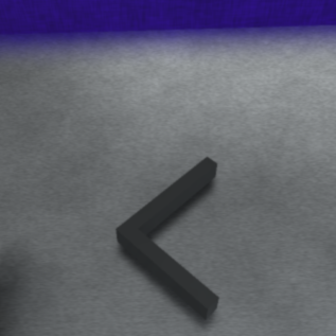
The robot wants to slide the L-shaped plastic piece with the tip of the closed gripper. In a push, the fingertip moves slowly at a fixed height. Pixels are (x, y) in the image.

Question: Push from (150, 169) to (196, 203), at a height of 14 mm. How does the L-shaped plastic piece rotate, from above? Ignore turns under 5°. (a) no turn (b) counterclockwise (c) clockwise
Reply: c
